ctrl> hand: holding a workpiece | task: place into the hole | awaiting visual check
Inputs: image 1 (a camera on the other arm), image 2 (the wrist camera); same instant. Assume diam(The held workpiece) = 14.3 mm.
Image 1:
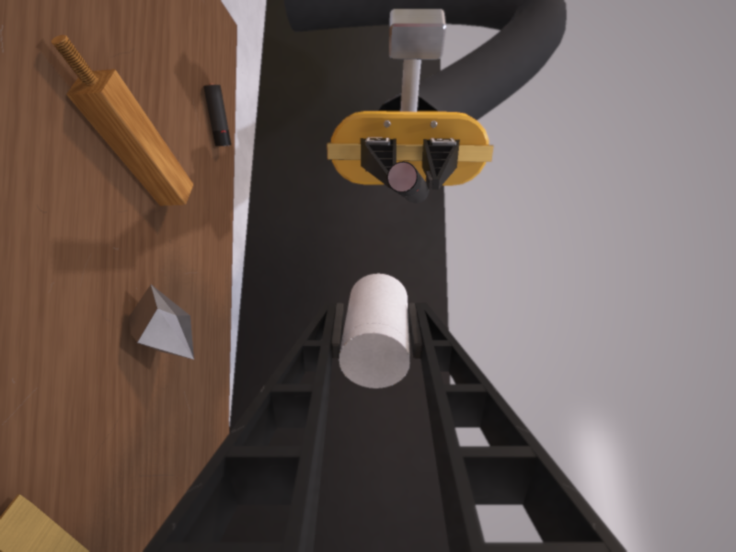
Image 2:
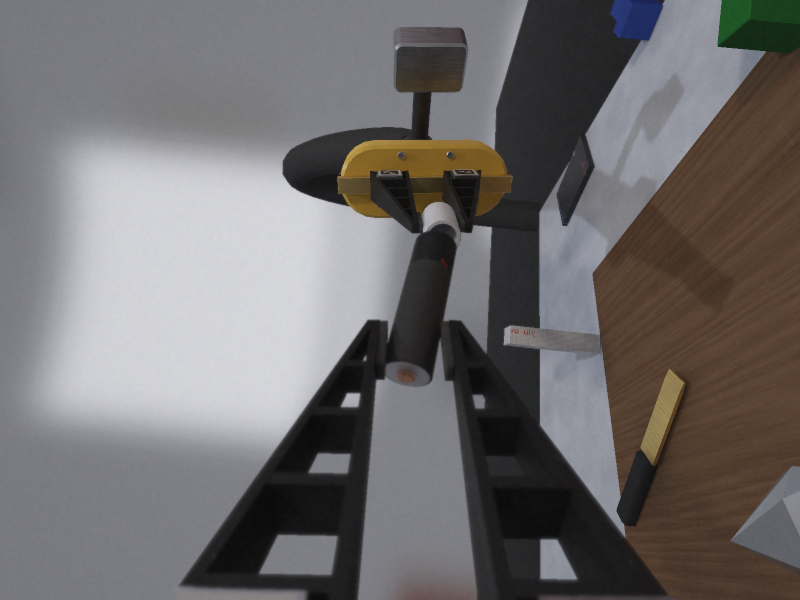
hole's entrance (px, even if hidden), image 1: (378, 298)
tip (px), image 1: (402, 177)
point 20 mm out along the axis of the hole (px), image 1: (380, 270)
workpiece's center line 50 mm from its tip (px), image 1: (416, 190)
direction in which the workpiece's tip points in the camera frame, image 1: [-0.25, 0.08, -0.97]
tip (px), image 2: (435, 245)
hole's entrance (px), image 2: (442, 237)
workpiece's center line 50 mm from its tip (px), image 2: (406, 374)
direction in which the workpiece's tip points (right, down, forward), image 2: [0.21, -0.77, 0.60]
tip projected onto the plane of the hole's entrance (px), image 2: (427, 193)
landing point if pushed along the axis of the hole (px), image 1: (405, 237)

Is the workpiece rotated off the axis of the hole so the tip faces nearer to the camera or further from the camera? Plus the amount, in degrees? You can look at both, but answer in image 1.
nearer, 24°

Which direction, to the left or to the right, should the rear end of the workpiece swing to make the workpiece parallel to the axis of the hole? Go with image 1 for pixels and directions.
left

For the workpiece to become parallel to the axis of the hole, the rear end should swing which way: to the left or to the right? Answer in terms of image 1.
left

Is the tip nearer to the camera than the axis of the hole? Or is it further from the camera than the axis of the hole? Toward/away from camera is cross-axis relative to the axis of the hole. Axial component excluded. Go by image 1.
nearer

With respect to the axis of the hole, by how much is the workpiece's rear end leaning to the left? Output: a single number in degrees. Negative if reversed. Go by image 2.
16

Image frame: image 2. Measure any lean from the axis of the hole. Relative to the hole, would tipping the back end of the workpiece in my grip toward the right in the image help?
Yes
